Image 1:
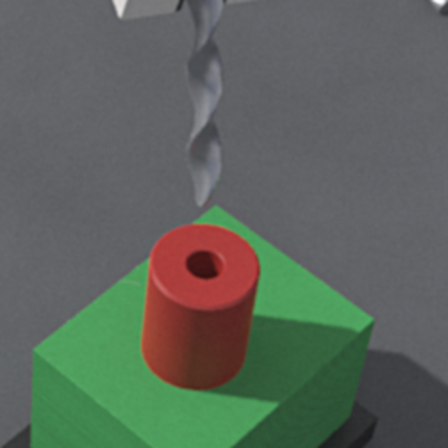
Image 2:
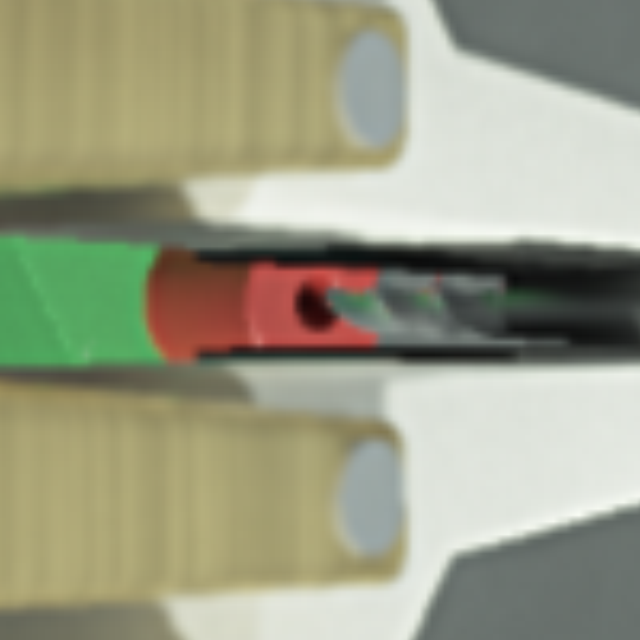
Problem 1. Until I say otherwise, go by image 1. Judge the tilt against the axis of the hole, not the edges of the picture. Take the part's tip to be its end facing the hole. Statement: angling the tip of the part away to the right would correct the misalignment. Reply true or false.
false

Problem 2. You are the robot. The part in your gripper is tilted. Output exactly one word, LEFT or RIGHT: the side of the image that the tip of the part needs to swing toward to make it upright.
LEFT

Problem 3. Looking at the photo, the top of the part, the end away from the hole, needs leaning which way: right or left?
right

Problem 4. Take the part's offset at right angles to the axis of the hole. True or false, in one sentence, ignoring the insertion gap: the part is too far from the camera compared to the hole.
True, it is too far from the camera.

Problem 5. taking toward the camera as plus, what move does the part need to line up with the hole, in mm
+3.1 mm

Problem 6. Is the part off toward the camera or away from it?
away

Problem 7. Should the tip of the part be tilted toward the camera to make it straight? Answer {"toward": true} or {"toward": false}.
{"toward": false}

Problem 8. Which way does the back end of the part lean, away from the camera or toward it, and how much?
Away from the camera, 14 degrees.

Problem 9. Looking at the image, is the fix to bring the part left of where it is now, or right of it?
The fix is to bring it right.

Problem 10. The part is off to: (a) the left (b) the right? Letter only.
a

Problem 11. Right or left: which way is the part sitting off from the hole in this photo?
left
